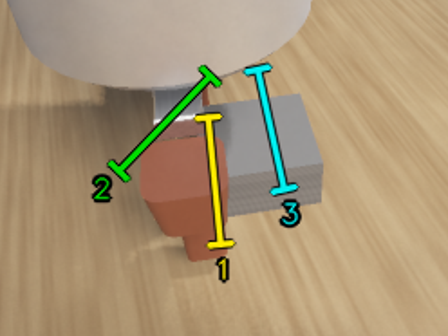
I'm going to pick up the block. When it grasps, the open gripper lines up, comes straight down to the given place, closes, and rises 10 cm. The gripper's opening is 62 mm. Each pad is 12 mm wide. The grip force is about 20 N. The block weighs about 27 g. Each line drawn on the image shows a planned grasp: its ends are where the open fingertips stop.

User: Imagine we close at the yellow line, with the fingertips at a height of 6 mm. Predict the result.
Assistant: It's held firmly, and lifts cleanly.
